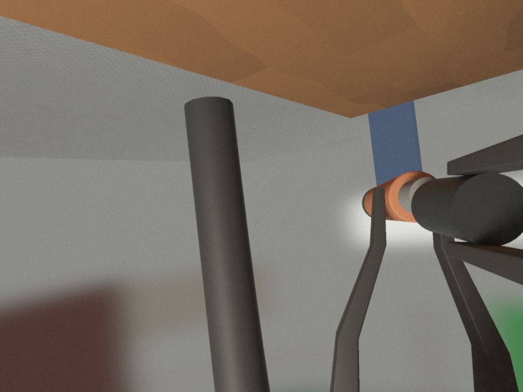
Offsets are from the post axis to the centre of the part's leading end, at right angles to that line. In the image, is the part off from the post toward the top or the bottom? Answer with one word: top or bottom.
bottom
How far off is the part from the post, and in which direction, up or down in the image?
4.6 mm down
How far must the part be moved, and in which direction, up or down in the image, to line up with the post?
4.6 mm up
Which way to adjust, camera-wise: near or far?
Far.
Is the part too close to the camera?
Yes.
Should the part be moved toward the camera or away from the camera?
away from the camera
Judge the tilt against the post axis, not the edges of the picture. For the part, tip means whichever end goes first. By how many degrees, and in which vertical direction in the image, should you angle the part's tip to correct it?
4° down
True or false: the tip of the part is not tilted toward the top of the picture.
False
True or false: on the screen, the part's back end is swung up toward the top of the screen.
False
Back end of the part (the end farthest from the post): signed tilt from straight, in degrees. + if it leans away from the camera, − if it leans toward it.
4°
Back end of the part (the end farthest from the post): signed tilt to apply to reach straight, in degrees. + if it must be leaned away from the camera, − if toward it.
-4°
